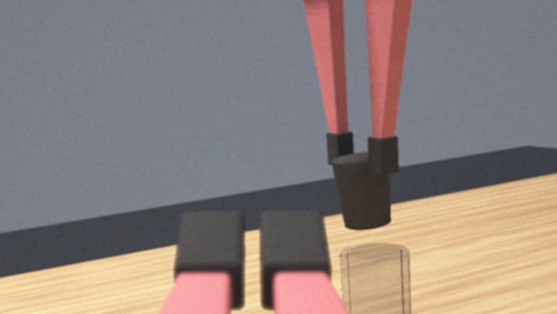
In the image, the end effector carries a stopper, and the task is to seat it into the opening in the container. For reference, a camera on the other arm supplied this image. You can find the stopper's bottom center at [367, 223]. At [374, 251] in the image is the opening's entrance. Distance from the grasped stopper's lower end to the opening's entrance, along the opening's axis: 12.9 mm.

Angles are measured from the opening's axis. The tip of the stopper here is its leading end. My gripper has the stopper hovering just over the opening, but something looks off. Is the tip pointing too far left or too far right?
Too far right.
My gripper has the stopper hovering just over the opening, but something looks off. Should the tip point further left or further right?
Further left.
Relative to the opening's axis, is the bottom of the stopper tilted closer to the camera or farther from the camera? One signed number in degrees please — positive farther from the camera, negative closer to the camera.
2.8
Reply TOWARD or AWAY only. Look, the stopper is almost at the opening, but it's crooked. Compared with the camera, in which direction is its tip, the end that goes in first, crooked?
AWAY
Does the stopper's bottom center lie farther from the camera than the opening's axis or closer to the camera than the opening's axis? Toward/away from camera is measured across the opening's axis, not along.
farther
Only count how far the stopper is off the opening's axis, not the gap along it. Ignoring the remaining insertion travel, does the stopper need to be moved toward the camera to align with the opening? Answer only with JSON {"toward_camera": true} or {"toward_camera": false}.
{"toward_camera": true}
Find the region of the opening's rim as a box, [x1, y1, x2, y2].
[347, 244, 401, 259]
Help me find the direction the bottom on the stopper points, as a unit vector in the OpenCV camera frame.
[0.17, 0.94, 0.28]
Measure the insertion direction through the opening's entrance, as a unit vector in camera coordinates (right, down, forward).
[0.09, 0.96, 0.25]
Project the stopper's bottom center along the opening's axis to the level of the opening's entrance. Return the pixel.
[369, 249]
